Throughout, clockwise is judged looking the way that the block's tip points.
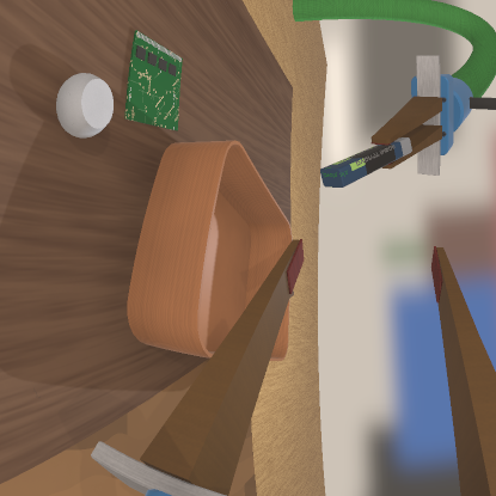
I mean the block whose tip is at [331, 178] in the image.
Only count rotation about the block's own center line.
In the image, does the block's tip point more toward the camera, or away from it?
Toward
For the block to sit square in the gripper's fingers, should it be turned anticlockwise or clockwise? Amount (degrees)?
Anticlockwise, 12 degrees
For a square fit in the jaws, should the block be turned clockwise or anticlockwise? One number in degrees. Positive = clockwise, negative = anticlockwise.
-12
